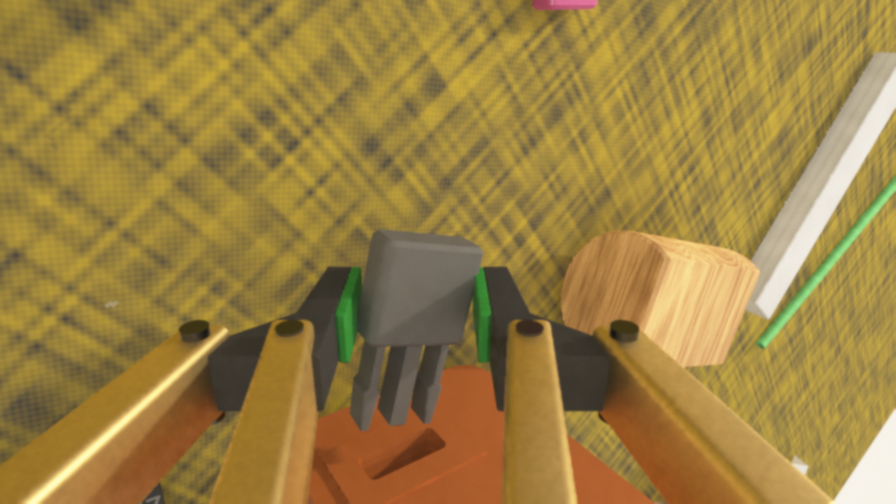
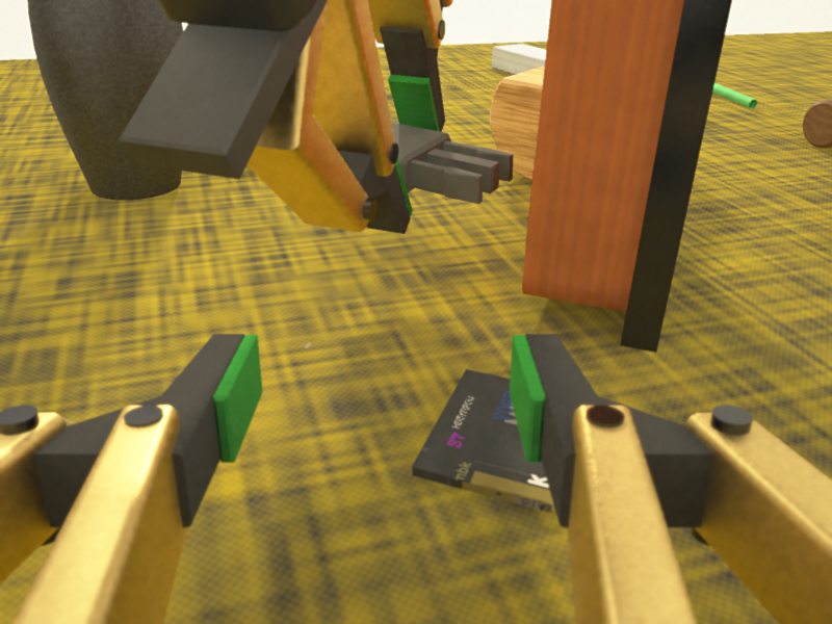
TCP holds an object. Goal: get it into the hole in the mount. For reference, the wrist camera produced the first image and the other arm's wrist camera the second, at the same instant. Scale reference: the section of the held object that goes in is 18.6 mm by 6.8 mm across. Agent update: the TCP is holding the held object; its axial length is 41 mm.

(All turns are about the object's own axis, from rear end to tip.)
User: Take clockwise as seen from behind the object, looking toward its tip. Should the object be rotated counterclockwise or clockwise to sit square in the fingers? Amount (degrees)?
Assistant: 29° clockwise

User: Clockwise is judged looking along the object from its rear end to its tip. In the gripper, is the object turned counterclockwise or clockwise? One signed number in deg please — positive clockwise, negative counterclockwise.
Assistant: -29

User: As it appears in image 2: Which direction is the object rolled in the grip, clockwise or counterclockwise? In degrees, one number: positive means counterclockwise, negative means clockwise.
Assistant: -29
